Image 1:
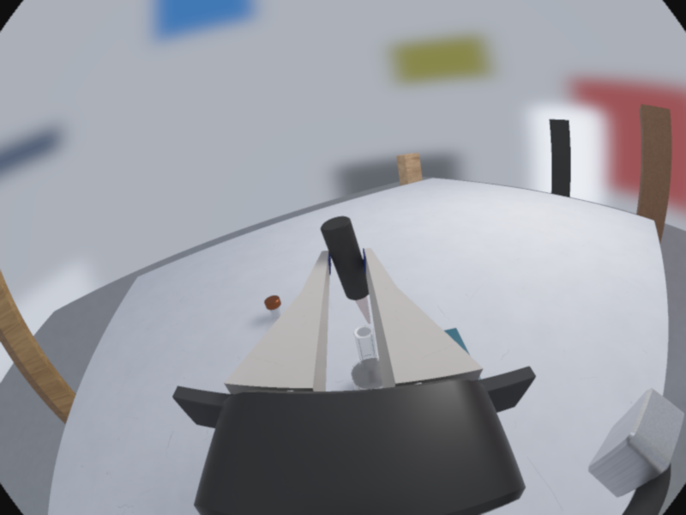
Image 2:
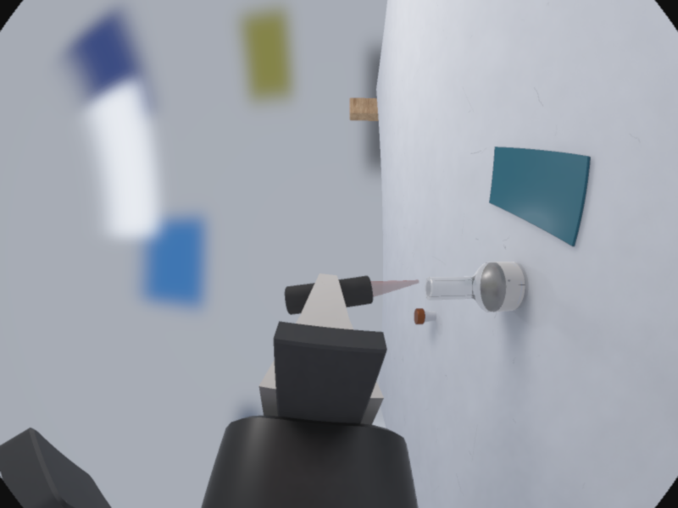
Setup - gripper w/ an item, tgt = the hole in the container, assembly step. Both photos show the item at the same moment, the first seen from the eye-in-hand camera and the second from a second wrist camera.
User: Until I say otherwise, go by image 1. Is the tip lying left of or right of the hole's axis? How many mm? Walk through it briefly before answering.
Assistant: Tip at (369, 323), hole at (363, 331)
Gap along the axis ≈ 8.5 mm
Pushed straight in, it lands at (370, 330)
Its miss has a component of 7.0 px right
Scale that way ≈ 1.16 px/mm
Offset = 7.0 / 1.16 = 6.0 mm
=> Right, 6.0 mm
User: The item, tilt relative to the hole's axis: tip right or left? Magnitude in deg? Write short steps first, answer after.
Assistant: Tip at (369, 323)
50 mm back along its center line: (353, 277)
If it were straight, that would be at (360, 271)
The difference has a component of 7.8 px left
At about 1.37 px/mm, that's 7.8 / 1.37 = 5.7 mm
Its back end leans asin(5.7 / 50) = 7° that way, so its tip points right
=> Right, 7 degrees
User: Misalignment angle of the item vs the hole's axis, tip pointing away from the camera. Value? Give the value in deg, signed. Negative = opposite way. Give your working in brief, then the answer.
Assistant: Tip at (369, 323)
50 mm back along its center line: (353, 277)
If it were straight, that would be at (360, 271)
The difference has a component of 4.1 px towards the camera
At about 0.65 px/mm, that's 4.1 / 0.65 = 6.3 mm
Its back end leans asin(6.3 / 50) = 7° that way, so its tip points away from the camera
=> 7
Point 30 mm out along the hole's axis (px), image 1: (358, 303)
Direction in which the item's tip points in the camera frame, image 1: [0.29, 0.81, 0.51]
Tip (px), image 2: (418, 281)
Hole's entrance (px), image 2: (428, 288)
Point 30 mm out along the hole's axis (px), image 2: (389, 288)
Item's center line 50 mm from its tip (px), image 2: (351, 292)
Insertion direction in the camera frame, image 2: [1.00, 0.01, -0.04]
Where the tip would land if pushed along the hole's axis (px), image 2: (429, 281)
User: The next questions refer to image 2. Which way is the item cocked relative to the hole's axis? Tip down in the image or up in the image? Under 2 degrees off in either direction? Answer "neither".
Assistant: Up
